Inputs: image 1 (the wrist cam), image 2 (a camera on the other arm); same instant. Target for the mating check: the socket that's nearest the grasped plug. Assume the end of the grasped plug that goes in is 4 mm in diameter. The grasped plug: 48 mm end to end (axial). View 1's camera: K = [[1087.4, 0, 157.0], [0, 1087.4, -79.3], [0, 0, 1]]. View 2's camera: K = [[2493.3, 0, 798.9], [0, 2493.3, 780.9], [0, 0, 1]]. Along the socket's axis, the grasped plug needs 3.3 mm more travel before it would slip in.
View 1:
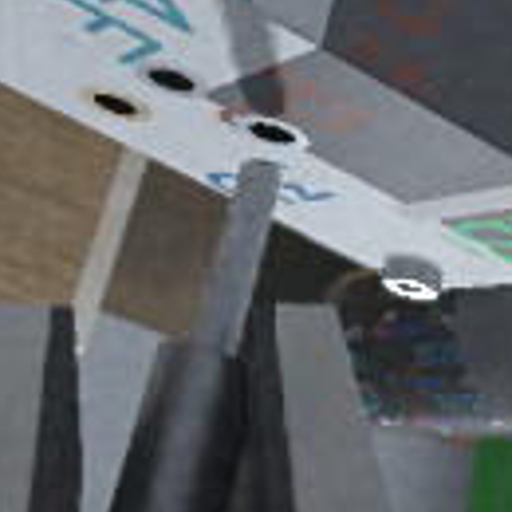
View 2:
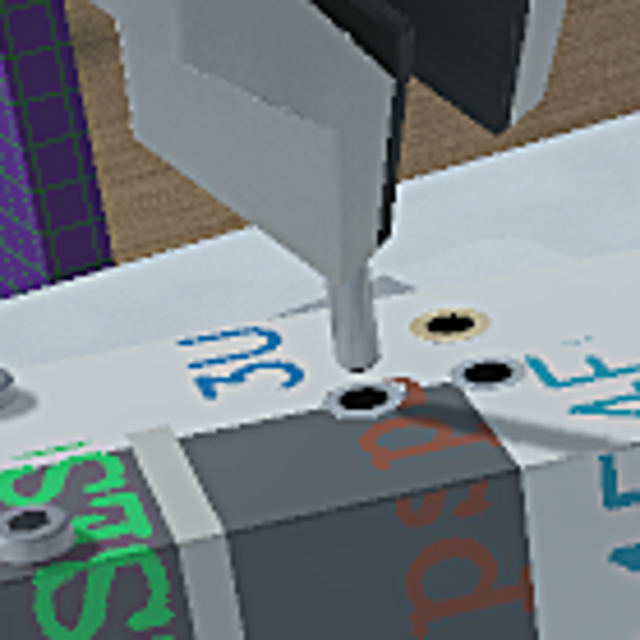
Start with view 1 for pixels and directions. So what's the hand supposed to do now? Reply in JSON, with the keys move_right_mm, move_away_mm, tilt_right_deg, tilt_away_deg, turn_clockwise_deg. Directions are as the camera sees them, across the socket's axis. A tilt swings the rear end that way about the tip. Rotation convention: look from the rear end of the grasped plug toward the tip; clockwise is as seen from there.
{"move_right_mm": 0.0, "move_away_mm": 0.0, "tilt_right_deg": 0, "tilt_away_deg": 0, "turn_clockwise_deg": 0}
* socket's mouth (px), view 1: [272, 133]
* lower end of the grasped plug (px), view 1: [263, 165]
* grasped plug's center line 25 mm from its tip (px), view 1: [186, 445]
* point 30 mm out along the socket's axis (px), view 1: [182, 468]
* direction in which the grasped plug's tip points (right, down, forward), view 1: [0.30, -0.81, 0.50]
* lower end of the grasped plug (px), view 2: [359, 365]
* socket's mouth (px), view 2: [363, 399]
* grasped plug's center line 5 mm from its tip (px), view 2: [352, 313]
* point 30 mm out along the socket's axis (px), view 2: [317, 69]
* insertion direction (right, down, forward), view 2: [0.03, 0.82, 0.57]
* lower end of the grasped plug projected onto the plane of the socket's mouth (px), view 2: [363, 399]
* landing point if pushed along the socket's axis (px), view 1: [271, 133]
